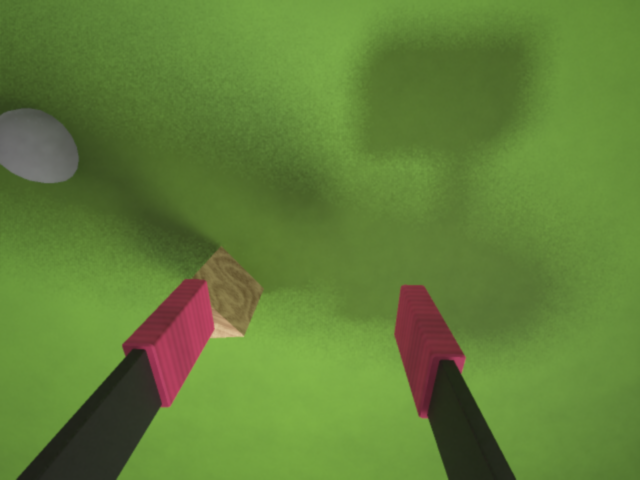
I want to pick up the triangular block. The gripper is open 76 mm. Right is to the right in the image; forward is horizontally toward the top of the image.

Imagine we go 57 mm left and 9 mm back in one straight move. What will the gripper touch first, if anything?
Nothing
